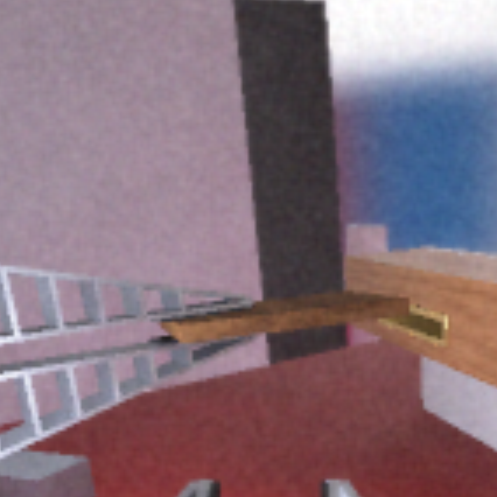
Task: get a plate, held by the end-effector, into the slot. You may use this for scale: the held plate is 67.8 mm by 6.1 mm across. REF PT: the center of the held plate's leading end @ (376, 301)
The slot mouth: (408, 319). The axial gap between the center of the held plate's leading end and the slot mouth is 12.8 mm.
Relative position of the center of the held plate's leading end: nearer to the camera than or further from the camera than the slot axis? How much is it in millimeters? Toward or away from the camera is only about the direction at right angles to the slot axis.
Can't tell exactly from this view: probably between 14 mm nearer and 2 mm further. A closer look or another angle would help.
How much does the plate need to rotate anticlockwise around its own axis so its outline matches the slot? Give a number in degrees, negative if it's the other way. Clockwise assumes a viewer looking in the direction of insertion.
-2.9
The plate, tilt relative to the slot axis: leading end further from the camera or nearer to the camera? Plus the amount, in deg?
Further, 1.4 degrees
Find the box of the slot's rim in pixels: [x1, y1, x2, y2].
[379, 302, 443, 340]
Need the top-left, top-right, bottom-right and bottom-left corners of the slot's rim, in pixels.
(379, 302), (442, 322), (443, 340), (380, 318)
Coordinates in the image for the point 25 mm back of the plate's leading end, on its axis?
(316, 309)
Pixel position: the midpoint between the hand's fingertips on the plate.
(245, 316)
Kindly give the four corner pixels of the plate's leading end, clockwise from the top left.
(348, 290), (409, 297), (410, 315), (349, 305)
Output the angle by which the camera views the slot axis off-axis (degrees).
69.0 degrees
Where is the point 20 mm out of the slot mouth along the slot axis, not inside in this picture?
(361, 325)
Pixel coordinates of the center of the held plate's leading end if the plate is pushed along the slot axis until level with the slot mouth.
(407, 298)
